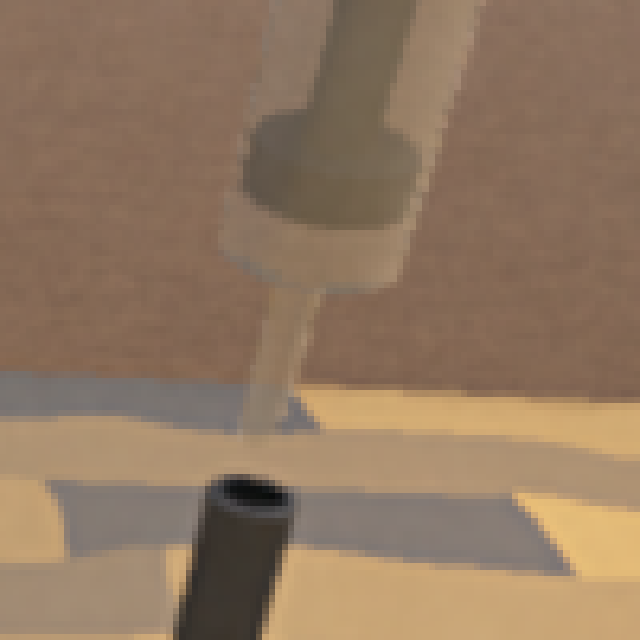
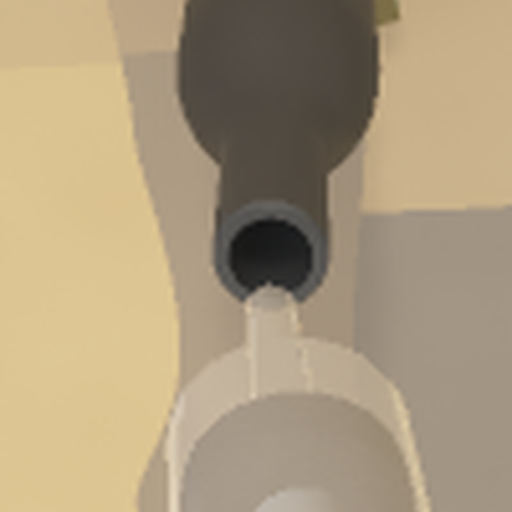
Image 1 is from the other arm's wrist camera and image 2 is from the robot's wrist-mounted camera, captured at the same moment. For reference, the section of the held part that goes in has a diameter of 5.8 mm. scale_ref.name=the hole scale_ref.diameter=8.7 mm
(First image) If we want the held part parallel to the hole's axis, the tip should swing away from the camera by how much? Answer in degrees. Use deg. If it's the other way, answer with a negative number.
-5
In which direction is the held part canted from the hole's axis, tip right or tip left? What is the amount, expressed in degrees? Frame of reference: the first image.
1 degree left
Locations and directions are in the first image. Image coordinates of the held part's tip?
(256, 438)
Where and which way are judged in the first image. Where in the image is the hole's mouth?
(252, 493)
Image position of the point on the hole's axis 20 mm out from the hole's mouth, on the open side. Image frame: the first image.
(290, 346)
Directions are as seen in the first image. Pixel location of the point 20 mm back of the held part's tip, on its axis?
(297, 290)
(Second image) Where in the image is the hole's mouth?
(270, 258)
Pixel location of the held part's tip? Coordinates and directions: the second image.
(270, 306)
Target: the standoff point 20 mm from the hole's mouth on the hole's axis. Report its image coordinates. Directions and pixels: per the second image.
(266, 358)
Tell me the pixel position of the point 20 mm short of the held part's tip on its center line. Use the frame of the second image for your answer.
(285, 415)
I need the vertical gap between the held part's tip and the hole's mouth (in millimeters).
7.7
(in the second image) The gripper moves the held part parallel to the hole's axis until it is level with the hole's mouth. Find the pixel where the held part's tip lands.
(271, 270)
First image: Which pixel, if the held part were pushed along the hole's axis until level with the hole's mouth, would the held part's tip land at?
(242, 493)
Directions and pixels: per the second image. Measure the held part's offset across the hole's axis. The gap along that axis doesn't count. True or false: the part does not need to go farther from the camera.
True
